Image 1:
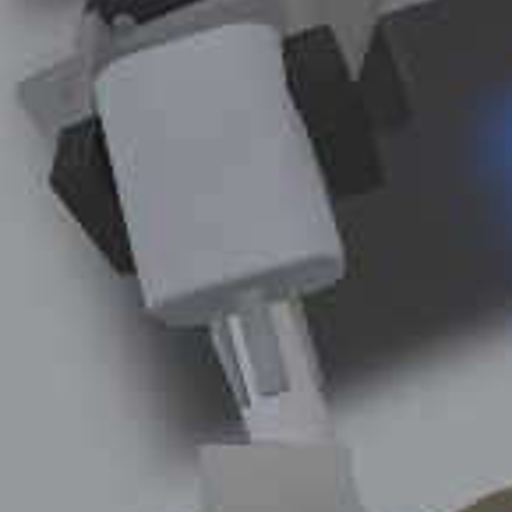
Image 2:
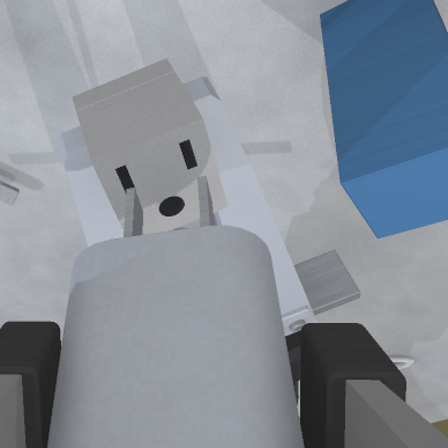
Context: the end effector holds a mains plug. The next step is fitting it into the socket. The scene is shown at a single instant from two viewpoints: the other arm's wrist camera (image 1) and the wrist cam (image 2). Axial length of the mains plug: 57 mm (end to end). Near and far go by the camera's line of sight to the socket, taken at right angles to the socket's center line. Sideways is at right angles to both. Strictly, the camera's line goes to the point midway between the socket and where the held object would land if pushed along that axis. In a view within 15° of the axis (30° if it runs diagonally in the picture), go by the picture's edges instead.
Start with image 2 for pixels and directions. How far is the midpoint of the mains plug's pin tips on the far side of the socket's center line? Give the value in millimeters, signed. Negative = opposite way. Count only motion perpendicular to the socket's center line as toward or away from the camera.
0.2
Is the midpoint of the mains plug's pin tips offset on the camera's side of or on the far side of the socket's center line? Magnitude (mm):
0.2 mm to the far side
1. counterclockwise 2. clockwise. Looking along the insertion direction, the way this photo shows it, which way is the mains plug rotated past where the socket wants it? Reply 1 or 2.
2
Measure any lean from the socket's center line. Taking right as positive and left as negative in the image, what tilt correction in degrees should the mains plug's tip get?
-16°
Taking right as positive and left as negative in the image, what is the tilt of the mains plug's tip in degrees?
16°
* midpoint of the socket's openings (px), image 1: (279, 444)
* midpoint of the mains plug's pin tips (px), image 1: (279, 395)
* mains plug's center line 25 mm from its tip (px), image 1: (238, 245)
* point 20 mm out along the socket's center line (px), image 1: (280, 317)
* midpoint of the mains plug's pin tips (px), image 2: (175, 212)
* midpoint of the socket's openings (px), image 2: (164, 186)
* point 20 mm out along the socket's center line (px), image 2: (196, 260)
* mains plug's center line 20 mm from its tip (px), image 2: (177, 304)
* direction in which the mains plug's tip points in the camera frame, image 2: [0.06, -0.67, 0.74]
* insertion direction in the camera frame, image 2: [-0.20, -0.60, 0.77]
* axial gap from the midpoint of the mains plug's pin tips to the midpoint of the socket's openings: 7.7 mm
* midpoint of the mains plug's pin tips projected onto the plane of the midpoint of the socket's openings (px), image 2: (164, 187)
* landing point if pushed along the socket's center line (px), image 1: (279, 444)
